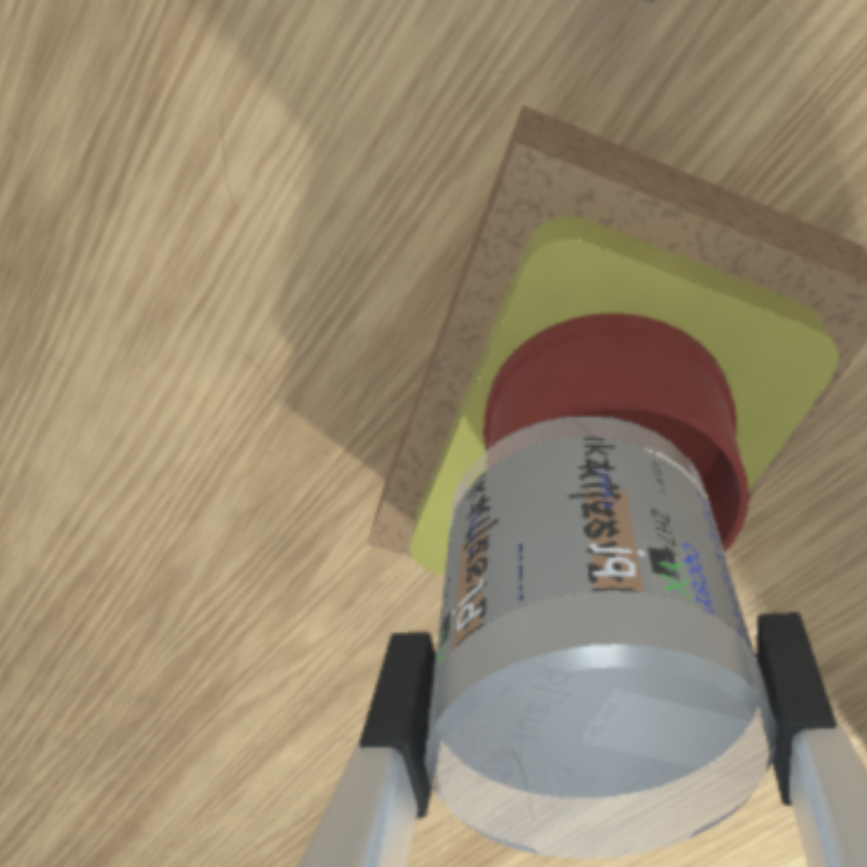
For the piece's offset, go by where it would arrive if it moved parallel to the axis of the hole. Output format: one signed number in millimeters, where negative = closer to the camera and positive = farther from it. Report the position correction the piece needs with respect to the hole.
6.0
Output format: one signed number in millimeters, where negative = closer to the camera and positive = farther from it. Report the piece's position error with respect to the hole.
-6.0
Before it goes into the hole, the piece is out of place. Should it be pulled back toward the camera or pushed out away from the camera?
Pushed out
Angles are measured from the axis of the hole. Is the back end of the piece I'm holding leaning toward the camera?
Yes.
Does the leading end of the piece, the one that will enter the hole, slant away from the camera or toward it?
away
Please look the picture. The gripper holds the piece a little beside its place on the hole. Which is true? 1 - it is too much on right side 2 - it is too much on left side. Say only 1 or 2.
2
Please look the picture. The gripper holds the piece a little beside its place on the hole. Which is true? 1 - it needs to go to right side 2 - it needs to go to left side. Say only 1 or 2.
1
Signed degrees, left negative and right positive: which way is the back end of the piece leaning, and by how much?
+3.0°
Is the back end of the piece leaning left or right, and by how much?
Right, 3.0°
